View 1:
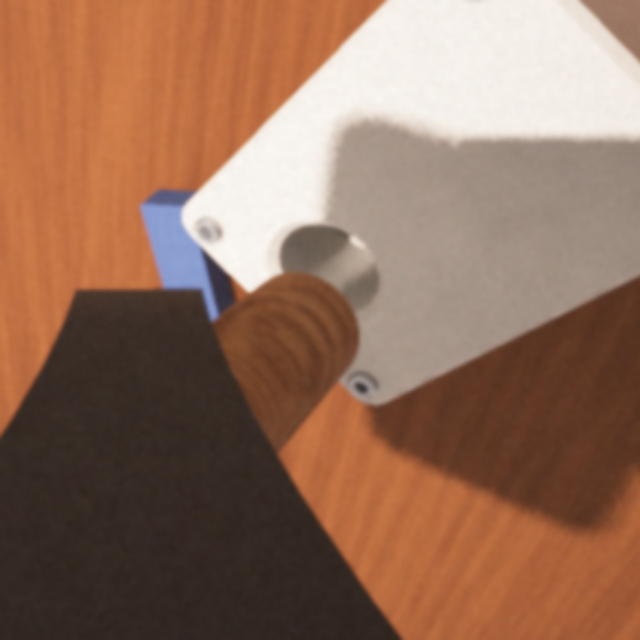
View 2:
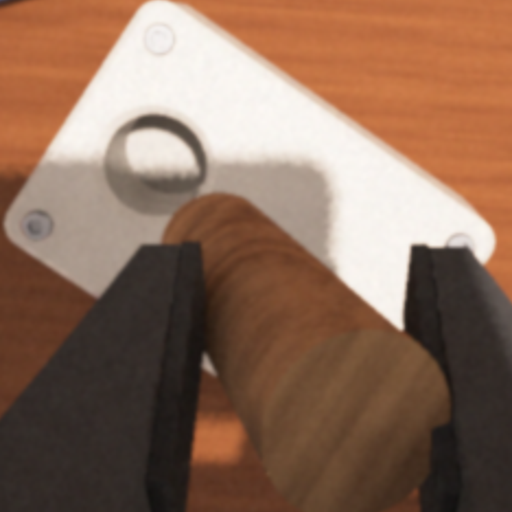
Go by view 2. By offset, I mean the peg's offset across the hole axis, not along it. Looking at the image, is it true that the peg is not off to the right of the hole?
No

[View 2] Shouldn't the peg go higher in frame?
Yes

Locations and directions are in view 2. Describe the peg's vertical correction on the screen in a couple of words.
Move it up

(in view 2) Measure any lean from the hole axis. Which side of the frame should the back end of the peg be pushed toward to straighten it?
Left

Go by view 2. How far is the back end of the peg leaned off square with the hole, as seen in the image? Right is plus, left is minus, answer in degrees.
17°
